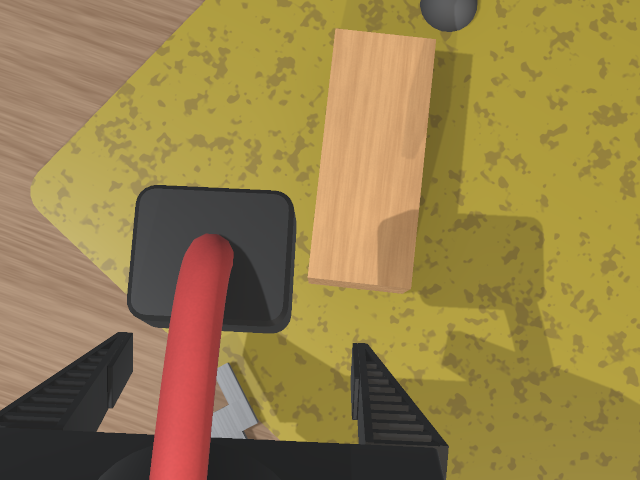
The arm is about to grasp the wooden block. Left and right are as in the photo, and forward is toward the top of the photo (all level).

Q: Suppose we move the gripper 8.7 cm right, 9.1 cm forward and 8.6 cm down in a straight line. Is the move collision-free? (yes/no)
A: no
